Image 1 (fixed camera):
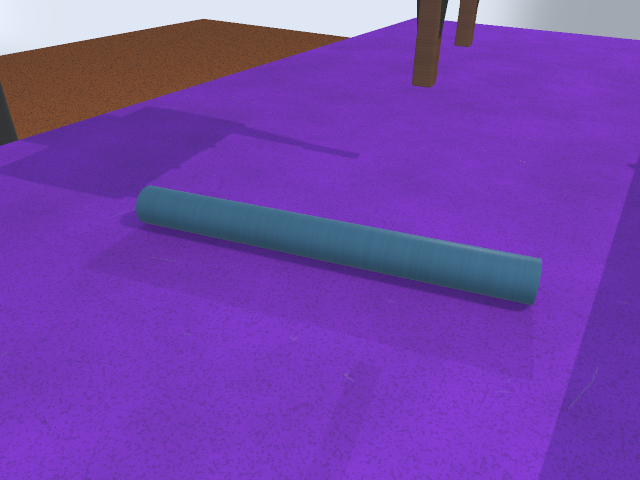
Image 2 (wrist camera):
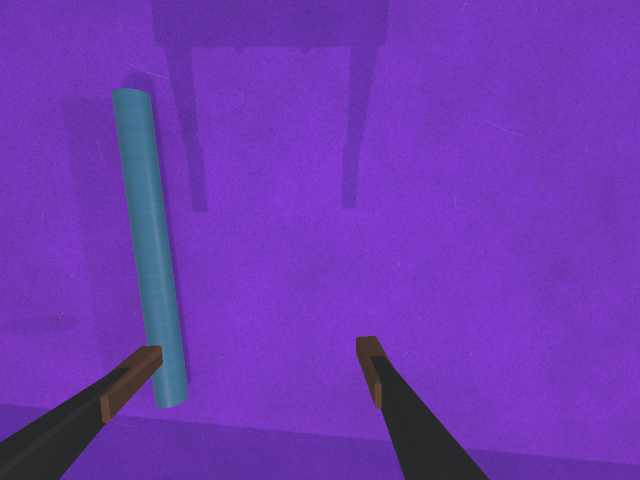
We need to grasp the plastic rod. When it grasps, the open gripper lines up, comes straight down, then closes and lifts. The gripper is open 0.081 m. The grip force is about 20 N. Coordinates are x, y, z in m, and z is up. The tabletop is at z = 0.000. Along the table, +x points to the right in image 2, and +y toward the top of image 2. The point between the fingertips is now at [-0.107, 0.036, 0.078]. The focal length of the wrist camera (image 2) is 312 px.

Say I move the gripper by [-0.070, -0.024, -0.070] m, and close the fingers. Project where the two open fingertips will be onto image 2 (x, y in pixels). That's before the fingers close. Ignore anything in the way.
[102, 343] and [231, 337]

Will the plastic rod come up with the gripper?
Yes

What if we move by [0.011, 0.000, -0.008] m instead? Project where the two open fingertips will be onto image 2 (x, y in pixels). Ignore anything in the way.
[195, 345] and [375, 337]

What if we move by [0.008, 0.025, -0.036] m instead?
[206, 276] and [360, 271]
